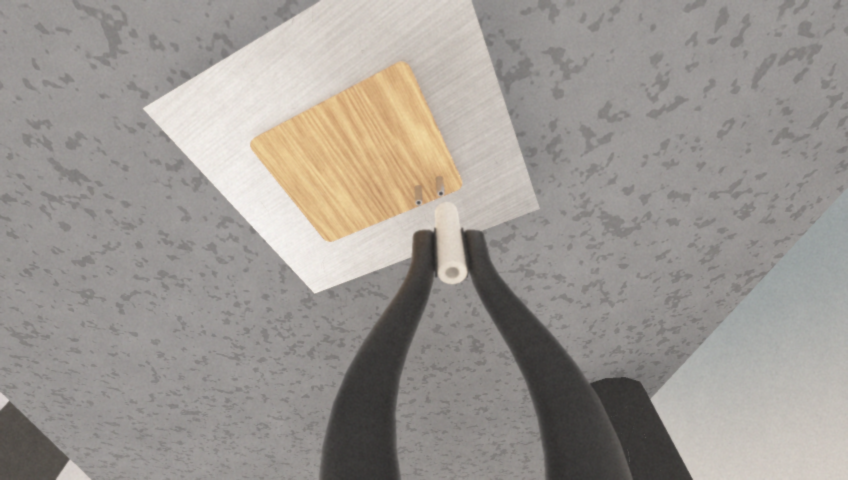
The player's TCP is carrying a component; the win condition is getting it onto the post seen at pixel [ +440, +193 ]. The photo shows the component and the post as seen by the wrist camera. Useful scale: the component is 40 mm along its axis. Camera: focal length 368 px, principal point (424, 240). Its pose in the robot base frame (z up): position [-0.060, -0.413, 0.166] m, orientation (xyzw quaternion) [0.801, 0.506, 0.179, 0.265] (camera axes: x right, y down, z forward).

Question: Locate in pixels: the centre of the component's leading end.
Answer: (446, 211)
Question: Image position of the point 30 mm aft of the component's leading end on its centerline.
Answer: (450, 255)
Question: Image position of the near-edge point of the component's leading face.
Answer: (444, 201)
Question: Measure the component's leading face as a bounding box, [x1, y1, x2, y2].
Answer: [435, 201, 457, 221]
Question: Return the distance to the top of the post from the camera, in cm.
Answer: 17.7 cm
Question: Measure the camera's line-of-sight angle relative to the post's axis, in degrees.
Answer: 30°
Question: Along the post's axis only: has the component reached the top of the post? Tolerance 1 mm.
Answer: No
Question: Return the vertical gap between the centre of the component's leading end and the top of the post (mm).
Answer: 29.1 mm
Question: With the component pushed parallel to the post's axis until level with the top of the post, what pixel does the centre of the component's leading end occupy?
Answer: (441, 177)
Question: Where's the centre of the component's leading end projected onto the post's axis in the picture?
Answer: (444, 229)
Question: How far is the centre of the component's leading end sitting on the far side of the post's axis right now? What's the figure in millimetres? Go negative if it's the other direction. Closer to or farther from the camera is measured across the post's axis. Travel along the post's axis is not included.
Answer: -8.5
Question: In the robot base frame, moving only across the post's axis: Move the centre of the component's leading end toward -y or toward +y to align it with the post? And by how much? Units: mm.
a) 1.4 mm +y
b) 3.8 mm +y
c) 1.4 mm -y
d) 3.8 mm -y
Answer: d
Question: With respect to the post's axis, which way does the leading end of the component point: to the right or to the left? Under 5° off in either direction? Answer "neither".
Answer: neither
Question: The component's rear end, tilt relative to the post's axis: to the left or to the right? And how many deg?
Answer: 0°
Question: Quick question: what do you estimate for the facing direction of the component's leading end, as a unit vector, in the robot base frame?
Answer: [0.08, -0.02, -1.00]
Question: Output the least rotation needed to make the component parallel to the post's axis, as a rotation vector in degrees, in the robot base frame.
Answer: [1, 4, 0]
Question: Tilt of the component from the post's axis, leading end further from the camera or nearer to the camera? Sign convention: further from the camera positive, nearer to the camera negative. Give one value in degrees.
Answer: 5
